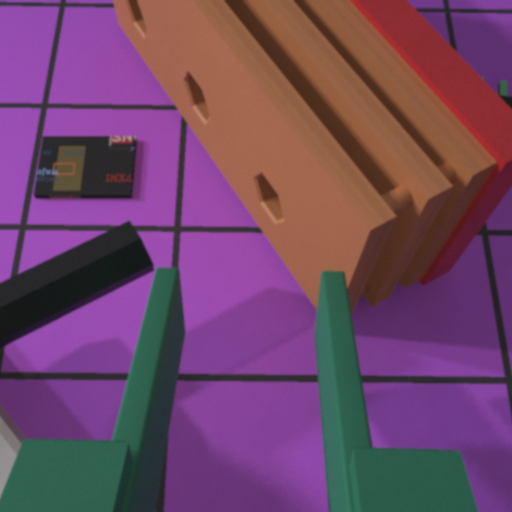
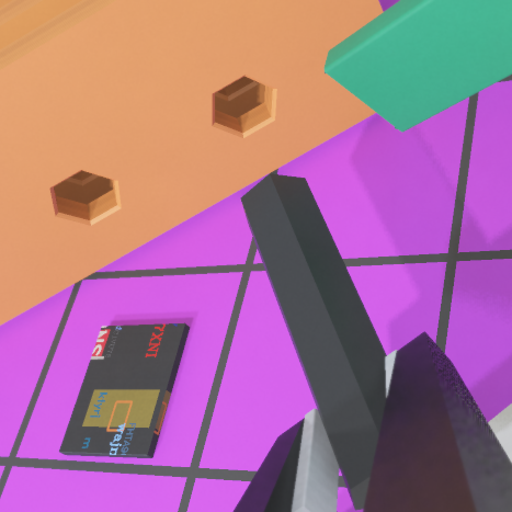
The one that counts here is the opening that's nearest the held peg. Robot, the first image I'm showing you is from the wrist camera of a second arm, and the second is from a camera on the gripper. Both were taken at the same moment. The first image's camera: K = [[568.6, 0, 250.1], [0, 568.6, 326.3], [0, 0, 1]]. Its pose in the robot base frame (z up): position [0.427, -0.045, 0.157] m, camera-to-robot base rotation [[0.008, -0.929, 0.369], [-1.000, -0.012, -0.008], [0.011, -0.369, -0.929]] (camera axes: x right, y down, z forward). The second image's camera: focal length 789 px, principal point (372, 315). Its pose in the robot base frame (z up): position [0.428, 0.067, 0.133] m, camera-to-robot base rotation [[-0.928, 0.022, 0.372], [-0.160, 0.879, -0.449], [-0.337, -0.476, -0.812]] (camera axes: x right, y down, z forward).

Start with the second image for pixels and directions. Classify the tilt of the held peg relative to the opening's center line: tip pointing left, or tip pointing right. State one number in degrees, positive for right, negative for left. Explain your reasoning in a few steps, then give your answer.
Tip at (276, 201)
50 mm back along its center line: (364, 413)
If it were straight, that would be at (364, 412)
The difference has a component of 0.5 px left
At about 6.44 px/mm, that's 0.5 / 6.44 = 0.1 mm
Its rear end leans asin(0.1 / 50) = 0° that way
So: 0

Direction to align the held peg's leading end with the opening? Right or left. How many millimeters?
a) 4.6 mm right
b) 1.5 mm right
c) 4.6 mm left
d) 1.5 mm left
b

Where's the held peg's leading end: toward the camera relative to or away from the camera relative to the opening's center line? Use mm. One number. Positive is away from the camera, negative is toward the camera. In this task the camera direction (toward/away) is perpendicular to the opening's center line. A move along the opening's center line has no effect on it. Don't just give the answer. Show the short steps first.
The second image: tip at (276, 201), opening at (244, 107)
The first image: tip at (142, 246), opening at (268, 199)
Let g be the gap along the axis, d the offset away from the second image's camera, and s the offset to the right in the second image
s ≈ -1.5 mm
In the second image it looks 18.2 mm out along the axis: 0.61 g + 0.79 d + 0.01 s = 18.2
In the first image it looks 34.8 mm out along the axis: 0.95 g + 0.3 d - 0.11 s = 34.8
Solving: g = 38.6 mm, d = -6.7 mm
So: -6.7

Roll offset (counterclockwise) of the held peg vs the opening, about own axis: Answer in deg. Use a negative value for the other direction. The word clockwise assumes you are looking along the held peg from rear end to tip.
14
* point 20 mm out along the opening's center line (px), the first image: (207, 229)
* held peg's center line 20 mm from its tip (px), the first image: (71, 281)
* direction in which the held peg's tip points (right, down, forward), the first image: [0.86, -0.47, 0.20]
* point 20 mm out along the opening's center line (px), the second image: (268, 162)
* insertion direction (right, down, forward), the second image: [-0.34, -0.74, 0.58]
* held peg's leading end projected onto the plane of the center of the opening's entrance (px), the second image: (228, 86)
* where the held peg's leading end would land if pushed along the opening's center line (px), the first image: (269, 183)
